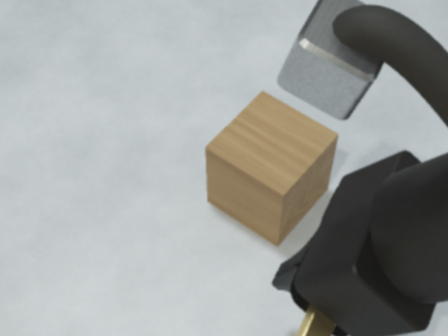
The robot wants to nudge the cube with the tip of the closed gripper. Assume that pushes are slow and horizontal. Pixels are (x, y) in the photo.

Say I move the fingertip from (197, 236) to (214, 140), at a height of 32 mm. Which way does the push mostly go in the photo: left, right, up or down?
up

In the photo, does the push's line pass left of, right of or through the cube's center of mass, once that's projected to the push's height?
Left of it

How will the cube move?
It slides, and turns clockwise by about 35° (seen from above).
